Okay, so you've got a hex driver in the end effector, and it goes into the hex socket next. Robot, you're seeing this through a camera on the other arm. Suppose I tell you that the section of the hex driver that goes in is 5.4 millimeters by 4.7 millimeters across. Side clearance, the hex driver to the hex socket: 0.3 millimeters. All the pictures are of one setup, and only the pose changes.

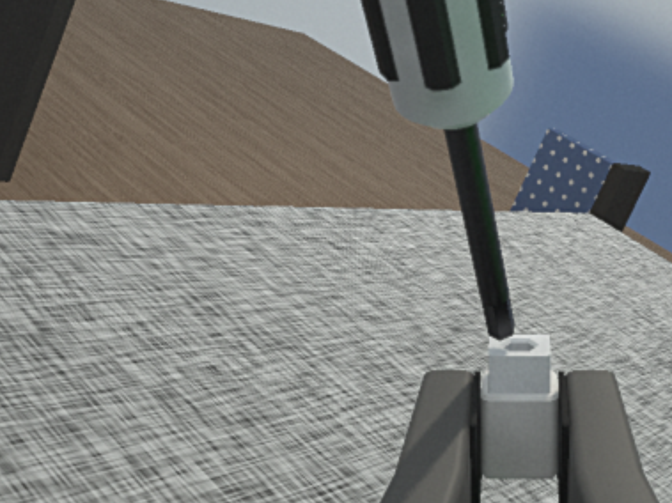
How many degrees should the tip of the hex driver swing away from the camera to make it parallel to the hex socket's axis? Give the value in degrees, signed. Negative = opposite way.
-29
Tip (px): (502, 330)
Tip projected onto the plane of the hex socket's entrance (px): (502, 345)

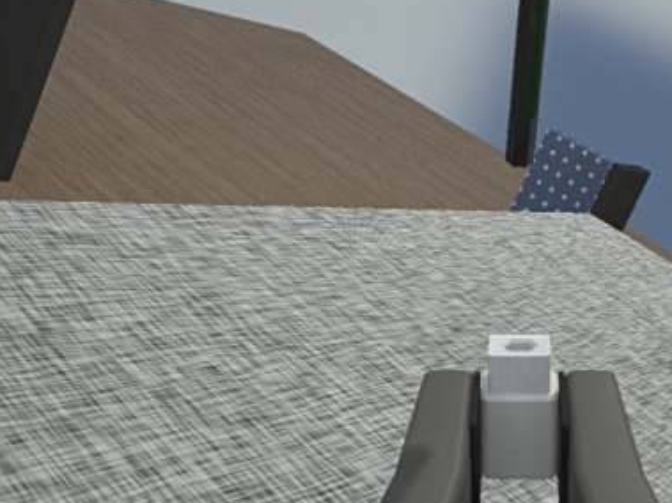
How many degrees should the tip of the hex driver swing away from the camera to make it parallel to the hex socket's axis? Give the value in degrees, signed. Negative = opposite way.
-14
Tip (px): (519, 162)
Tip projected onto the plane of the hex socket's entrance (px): (519, 335)

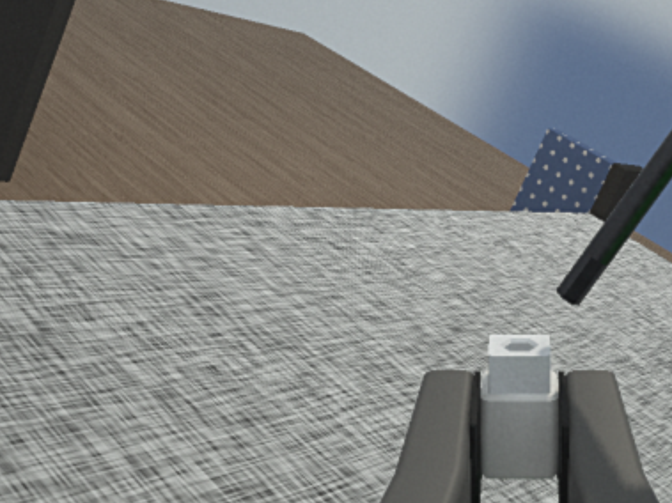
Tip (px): (566, 298)
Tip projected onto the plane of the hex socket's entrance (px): (566, 338)

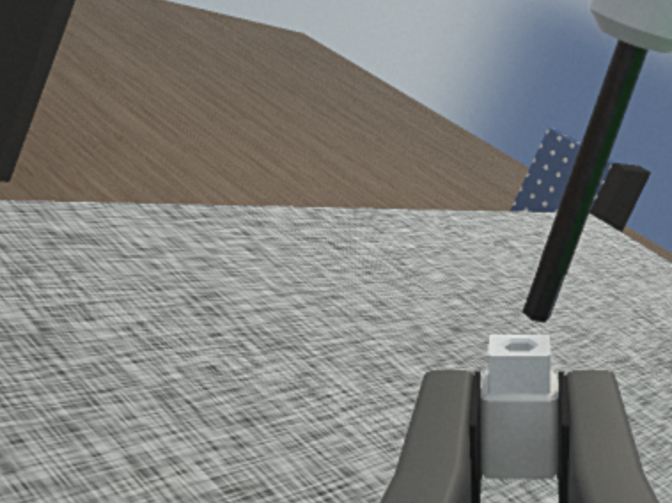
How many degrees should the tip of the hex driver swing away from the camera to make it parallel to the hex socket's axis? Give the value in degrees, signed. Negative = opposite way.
-6
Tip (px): (535, 316)
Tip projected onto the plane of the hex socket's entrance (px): (535, 357)

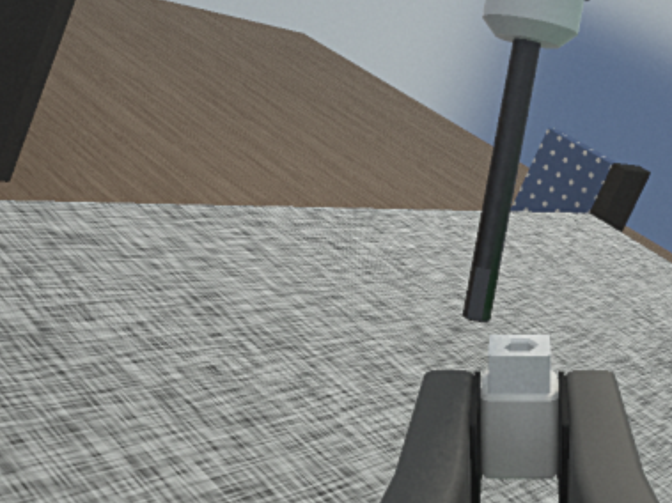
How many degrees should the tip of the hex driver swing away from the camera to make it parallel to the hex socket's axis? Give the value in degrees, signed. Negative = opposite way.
+11
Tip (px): (475, 319)
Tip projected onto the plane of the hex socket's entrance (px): (476, 345)
